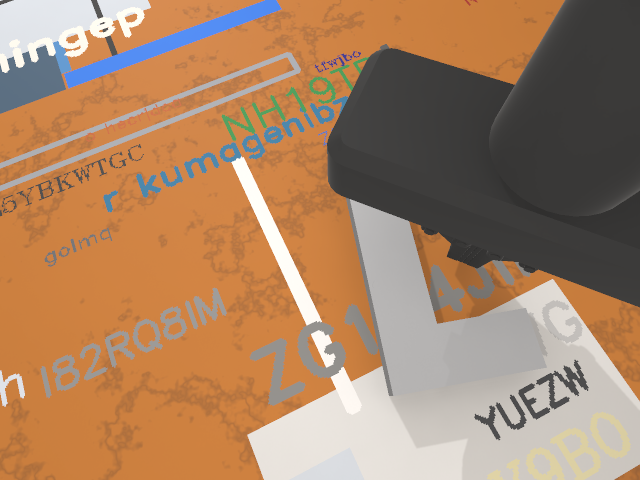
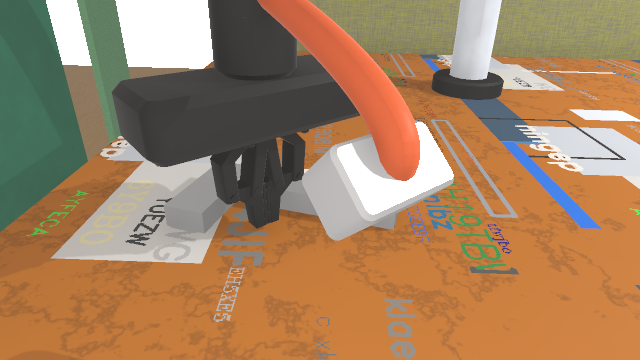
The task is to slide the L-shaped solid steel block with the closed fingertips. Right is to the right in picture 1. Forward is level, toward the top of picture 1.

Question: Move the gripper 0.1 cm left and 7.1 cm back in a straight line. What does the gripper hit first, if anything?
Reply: The L-shaped solid steel block
